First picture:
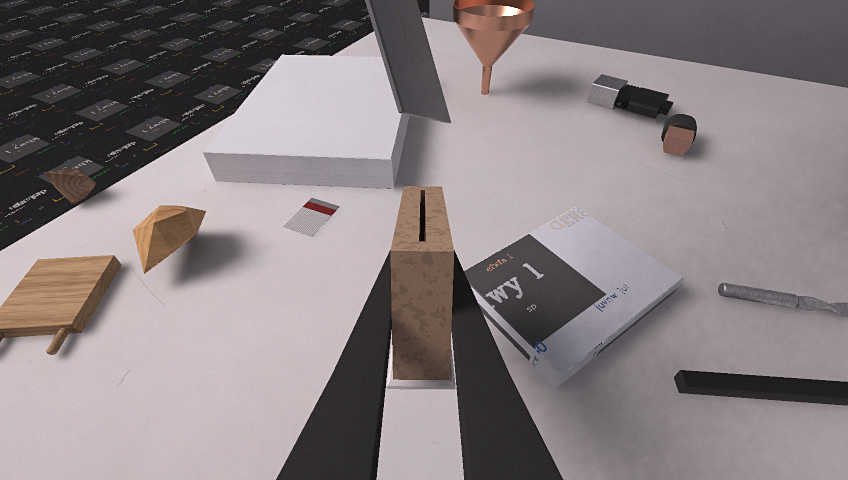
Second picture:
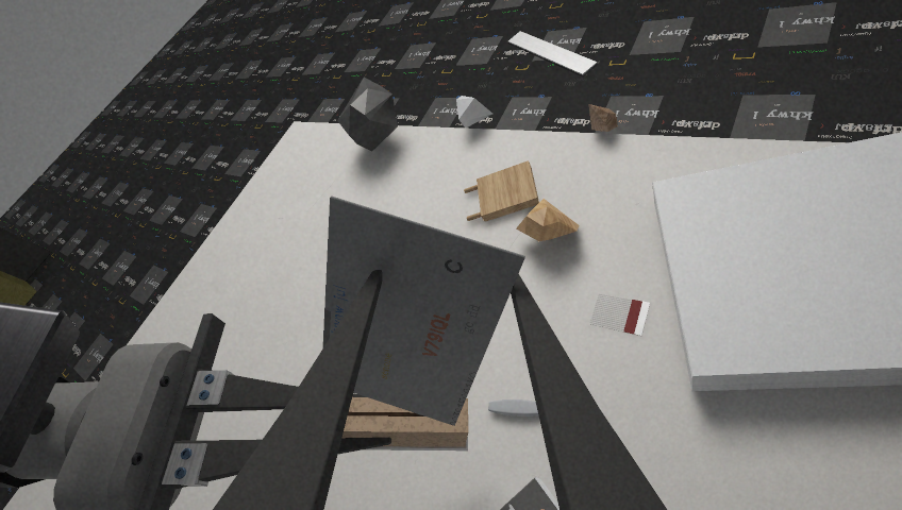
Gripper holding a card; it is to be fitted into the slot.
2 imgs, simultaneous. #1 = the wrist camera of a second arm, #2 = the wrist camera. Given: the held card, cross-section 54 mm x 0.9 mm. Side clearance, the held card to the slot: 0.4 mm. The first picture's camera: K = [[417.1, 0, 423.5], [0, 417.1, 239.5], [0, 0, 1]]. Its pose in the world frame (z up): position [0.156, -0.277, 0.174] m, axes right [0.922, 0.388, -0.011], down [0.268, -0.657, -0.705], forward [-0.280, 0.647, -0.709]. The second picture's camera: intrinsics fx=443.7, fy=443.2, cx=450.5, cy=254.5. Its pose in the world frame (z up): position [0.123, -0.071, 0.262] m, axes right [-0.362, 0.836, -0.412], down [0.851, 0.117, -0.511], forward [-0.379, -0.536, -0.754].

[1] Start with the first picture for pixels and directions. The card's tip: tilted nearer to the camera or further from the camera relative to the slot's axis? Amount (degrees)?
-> Nearer, 11 degrees
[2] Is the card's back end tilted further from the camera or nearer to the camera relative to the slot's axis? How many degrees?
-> Further, 11 degrees
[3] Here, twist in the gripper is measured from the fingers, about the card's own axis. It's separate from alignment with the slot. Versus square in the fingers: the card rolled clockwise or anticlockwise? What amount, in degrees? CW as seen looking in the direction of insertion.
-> Clockwise, 13 degrees
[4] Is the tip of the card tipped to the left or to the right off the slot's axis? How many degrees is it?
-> Right, 17 degrees
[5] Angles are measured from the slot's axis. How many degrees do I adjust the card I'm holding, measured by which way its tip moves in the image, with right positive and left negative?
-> -17°
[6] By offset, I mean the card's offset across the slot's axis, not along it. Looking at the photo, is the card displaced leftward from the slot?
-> No
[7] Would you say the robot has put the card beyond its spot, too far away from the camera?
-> Yes
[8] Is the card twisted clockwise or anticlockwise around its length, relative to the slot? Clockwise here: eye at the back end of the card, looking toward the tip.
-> Clockwise
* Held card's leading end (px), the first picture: (430,119)
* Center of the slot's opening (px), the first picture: (422,210)
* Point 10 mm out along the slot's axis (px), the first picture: (422,177)
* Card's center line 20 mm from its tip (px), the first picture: (410,48)
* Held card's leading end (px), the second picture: (387,403)
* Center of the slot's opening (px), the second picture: (391,414)
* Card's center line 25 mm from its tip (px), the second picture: (396,364)
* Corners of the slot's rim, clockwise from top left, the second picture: (330,411), (452,412), (452,416), (329,415)
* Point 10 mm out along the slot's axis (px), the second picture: (388,408)
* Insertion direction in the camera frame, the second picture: [-0.02, 0.54, 0.84]
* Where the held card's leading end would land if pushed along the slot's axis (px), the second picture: (394,419)
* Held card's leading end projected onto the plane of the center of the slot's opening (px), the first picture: (429,209)
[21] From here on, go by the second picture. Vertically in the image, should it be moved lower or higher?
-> Higher
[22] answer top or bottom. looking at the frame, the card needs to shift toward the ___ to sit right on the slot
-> top
